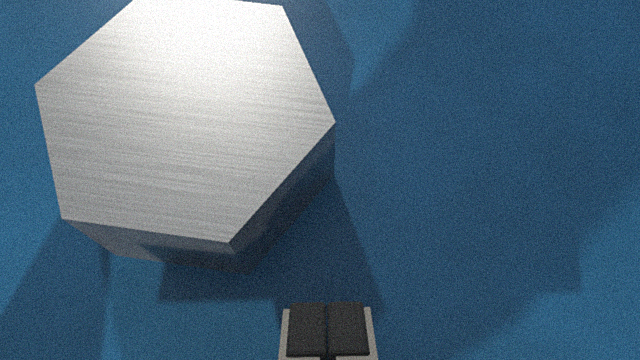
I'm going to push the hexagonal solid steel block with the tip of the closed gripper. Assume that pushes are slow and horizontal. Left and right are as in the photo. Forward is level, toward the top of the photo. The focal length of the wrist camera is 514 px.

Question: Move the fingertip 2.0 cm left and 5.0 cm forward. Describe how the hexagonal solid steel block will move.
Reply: It slides, and turns counterclockwise by about 10° (seen from above).

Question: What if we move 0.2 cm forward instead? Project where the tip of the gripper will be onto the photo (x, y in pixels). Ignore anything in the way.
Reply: (326, 313)

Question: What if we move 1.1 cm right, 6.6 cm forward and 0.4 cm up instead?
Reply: (359, 106)

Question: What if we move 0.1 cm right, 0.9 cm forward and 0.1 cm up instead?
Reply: (329, 284)
